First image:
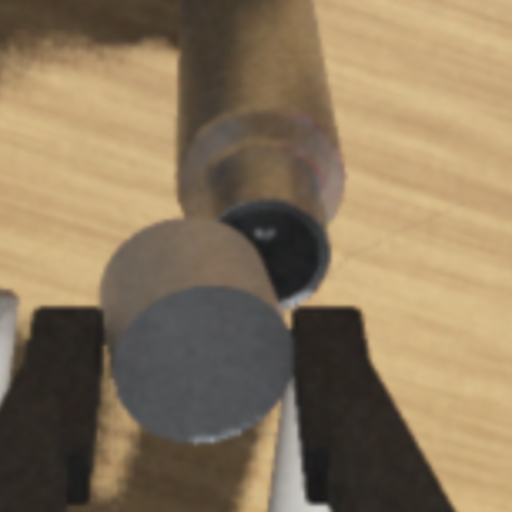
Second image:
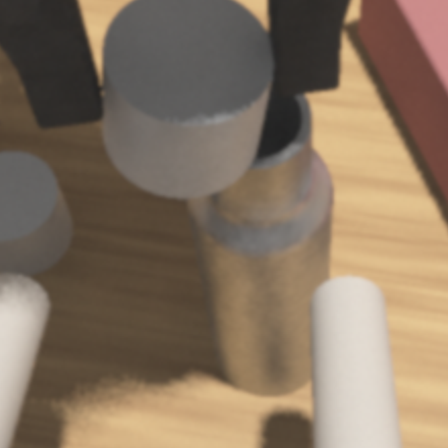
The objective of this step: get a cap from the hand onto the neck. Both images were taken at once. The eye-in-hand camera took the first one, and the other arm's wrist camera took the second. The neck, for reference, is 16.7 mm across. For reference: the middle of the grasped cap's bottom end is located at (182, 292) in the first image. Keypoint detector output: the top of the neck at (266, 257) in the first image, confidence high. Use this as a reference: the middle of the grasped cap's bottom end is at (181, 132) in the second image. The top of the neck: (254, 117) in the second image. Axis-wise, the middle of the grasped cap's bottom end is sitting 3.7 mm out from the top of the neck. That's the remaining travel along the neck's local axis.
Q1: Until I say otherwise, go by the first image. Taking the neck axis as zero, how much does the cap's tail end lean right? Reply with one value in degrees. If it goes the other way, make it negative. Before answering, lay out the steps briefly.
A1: Leading end at (182, 292)
10 mm back along its center line: (194, 331)
If it were straight, that would be at (182, 331)
The difference has a component of 12.2 px right
At about 8.29 px/mm, that's 12.2 / 8.29 = 1.5 mm
Its tail end leans asin(1.5 / 10) = 9° that way, so its leading end points left
Final answer: 9

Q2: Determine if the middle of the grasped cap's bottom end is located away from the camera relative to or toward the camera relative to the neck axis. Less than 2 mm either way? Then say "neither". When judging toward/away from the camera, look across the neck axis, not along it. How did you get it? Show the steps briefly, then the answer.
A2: The first image: leading end at (182, 292), neck at (266, 257)
The second image: leading end at (181, 132), neck at (254, 117)
Let g be the gap along the axis, d the offset away from the first image's camera, and s the offset to the right in the first image
s ≈ -10.7 mm
In the first image it looks 3.6 mm out along the axis: 0.47 g + 0.88 d + 0.05 s = 3.6
In the second image it looks -1.3 mm out along the axis: 0.53 g - 0.84 d + 0.1 s = -1.3
Solving: g = 3.8 mm, d = 2.7 mm
Final answer: away
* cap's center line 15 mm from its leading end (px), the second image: (187, 68)
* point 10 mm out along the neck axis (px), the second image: (252, 78)
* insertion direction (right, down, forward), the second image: [0.00, 0.46, 0.89]
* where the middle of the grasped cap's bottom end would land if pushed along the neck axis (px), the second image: (183, 145)
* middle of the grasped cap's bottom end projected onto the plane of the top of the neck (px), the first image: (182, 278)
